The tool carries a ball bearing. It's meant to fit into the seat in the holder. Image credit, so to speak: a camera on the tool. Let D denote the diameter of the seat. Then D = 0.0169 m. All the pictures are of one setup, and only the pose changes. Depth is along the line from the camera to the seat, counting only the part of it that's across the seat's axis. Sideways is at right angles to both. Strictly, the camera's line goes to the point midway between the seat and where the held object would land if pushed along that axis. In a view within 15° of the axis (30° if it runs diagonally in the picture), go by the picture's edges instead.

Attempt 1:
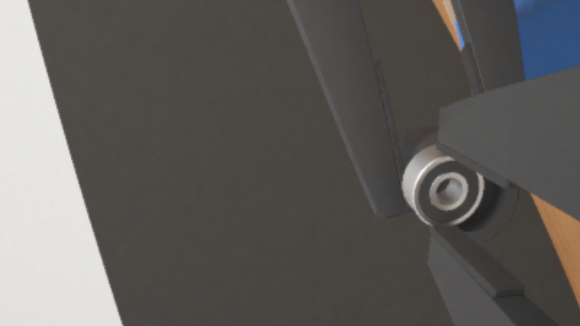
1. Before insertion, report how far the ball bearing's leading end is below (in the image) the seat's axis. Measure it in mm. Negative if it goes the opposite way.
-5.8
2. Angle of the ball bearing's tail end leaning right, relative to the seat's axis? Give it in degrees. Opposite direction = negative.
3
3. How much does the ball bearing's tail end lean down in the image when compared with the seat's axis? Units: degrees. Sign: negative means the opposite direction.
7
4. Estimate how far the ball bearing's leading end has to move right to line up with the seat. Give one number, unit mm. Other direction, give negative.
10.8
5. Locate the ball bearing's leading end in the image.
[437, 179]

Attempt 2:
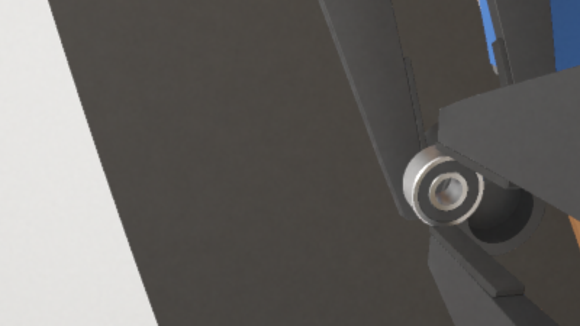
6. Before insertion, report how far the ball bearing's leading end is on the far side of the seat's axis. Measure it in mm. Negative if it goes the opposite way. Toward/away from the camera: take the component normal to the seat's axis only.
-18.5
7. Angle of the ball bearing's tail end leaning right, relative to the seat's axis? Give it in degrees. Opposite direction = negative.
2
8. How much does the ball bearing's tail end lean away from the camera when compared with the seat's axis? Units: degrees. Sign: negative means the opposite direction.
-2
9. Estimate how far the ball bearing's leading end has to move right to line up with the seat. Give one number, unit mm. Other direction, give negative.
6.5
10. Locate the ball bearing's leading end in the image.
[438, 179]

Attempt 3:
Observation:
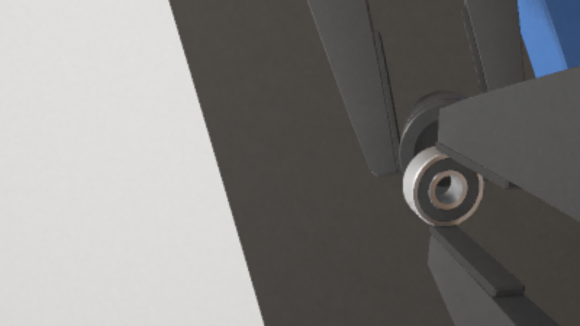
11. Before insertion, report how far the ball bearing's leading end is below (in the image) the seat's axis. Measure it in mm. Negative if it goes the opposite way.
4.4
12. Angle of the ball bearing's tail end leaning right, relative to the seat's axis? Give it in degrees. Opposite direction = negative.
15
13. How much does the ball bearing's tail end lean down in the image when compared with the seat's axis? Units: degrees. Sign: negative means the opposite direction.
0
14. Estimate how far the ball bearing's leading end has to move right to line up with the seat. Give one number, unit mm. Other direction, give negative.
2.6
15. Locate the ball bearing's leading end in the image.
[438, 182]

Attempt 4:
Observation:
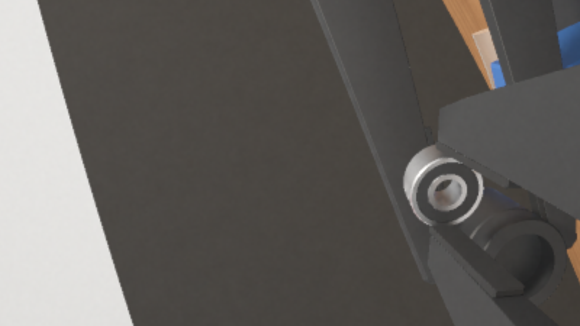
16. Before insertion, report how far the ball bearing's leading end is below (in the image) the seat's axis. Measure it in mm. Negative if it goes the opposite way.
-23.5
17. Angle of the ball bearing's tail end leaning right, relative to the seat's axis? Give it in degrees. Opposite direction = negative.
-2
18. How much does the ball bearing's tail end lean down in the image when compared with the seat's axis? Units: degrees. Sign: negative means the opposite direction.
11
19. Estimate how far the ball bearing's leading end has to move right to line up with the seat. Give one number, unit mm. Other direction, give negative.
23.6
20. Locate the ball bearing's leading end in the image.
[439, 178]

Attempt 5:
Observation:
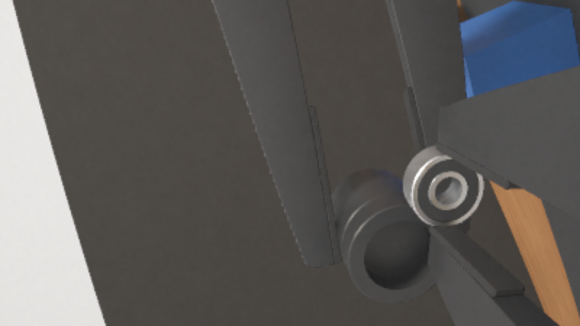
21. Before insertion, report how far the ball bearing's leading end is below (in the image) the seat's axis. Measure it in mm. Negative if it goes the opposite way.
-17.5
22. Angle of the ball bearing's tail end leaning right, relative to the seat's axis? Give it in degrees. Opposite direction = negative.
0
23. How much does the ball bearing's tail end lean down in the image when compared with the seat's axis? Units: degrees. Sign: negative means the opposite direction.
2
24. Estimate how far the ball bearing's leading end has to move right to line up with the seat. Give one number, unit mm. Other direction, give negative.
-7.4
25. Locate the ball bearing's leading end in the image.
[438, 180]

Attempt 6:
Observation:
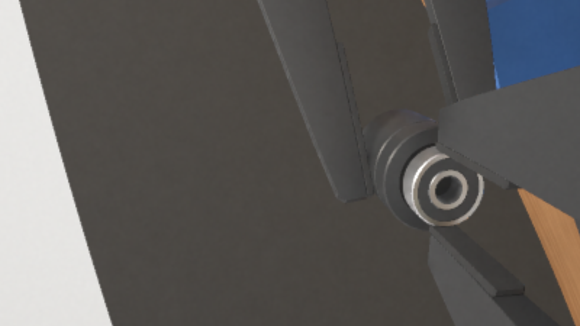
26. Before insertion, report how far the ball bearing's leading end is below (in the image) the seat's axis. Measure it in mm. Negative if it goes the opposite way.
0.0
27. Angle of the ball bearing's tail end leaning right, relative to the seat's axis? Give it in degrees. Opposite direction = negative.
0
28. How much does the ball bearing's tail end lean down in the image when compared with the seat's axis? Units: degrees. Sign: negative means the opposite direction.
0
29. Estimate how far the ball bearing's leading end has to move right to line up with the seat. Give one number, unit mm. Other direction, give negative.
0.0
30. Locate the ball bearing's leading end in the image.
[438, 182]

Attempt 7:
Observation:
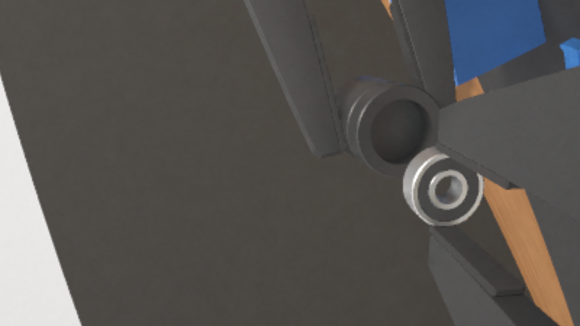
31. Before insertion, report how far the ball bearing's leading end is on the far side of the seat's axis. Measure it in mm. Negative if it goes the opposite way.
4.1
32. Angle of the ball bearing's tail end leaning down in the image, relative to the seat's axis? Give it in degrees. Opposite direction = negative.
2
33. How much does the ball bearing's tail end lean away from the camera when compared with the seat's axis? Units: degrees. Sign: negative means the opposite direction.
-4
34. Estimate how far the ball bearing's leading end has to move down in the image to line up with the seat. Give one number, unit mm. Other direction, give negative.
-6.7
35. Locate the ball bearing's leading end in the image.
[438, 182]

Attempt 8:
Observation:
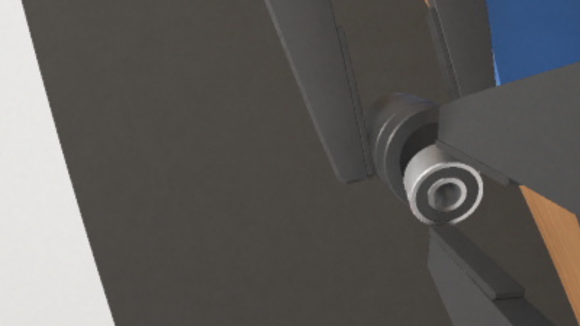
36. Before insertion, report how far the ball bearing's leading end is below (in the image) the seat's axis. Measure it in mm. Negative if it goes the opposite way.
2.6
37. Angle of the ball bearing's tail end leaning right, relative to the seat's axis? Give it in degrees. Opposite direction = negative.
-3
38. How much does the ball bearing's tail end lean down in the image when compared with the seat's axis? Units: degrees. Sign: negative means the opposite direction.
20
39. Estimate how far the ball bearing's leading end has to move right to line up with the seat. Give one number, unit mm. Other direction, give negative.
0.3
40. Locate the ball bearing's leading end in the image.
[439, 175]
